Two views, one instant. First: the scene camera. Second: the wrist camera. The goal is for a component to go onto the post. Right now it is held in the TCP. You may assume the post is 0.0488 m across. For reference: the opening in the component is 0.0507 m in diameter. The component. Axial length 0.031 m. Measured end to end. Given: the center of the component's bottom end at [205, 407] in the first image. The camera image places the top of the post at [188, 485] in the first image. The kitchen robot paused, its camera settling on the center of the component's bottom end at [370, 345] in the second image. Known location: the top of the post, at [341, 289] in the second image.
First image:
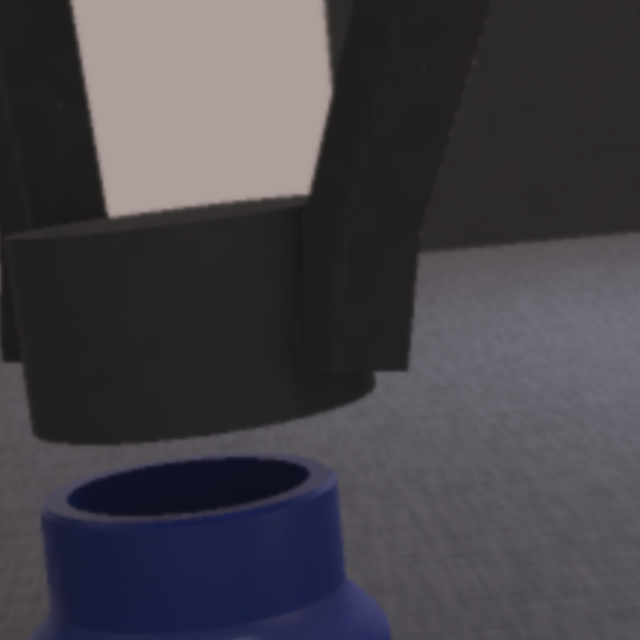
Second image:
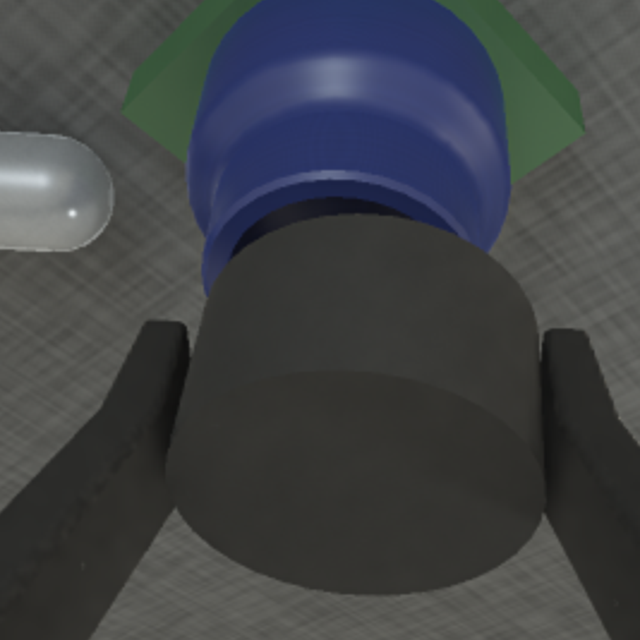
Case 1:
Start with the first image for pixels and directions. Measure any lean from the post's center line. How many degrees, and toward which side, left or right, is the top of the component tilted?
2 degrees, left
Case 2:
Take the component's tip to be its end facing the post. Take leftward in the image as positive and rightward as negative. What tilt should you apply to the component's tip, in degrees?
2°
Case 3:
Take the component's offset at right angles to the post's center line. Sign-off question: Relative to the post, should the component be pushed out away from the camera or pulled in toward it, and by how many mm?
Out away from the camera, 3.9 mm
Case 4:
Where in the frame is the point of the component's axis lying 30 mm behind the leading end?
[180, 222]
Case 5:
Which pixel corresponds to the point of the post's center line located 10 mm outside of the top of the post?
[183, 425]
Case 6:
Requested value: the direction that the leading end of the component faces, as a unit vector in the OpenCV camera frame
[0.12, 0.99, 0.11]
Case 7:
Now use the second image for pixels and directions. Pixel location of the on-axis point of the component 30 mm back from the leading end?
[355, 492]
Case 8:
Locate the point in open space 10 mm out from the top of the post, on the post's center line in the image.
[338, 330]
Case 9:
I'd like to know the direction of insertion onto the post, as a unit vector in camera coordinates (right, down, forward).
[0.02, -0.76, 0.65]
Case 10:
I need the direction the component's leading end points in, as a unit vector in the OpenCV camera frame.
[0.06, -0.76, 0.64]
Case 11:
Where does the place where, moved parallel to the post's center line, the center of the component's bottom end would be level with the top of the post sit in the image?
[373, 291]
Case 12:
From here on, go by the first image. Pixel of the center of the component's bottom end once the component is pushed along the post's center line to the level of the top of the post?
[213, 487]
